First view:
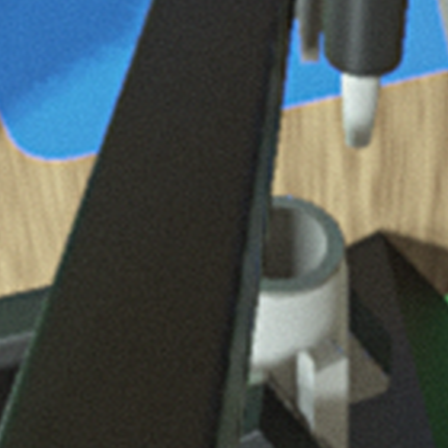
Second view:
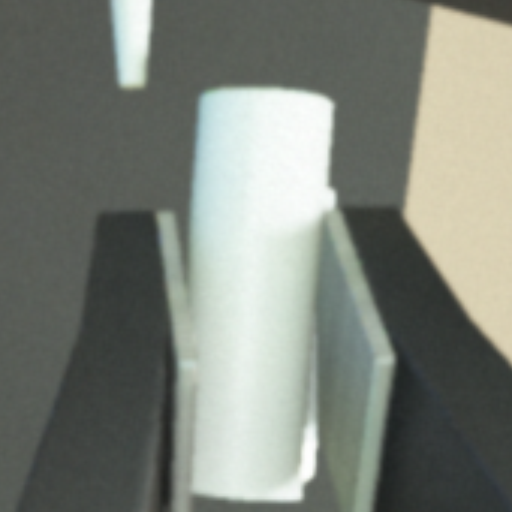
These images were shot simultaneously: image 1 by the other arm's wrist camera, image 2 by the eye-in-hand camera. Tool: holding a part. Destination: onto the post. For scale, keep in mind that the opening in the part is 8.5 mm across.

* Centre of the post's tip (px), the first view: (358, 140)
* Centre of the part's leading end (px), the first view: (278, 242)
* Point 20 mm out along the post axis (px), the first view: (349, 298)
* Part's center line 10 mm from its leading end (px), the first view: (281, 317)
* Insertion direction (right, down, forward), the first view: [-0.02, -0.89, -0.46]
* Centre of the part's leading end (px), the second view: (265, 99)
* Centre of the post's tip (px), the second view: (132, 85)
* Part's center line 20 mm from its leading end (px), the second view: (248, 316)
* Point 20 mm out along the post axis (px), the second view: (136, 292)
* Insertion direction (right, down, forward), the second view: [-0.02, -1.00, 0.03]
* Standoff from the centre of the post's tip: 2.8 mm
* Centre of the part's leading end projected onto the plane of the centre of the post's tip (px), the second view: (265, 68)
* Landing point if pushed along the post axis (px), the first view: (279, 218)

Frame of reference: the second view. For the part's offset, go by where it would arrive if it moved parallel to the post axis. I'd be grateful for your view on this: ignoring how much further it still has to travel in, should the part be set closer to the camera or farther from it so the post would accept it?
farther

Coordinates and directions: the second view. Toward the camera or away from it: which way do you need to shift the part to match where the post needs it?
Away

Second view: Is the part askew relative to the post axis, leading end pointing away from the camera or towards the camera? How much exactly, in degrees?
2° towards

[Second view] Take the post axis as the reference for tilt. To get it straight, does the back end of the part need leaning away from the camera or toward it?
Toward the camera

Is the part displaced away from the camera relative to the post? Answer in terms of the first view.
No

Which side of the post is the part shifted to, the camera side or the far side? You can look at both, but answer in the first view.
The camera side, 11.5 mm.
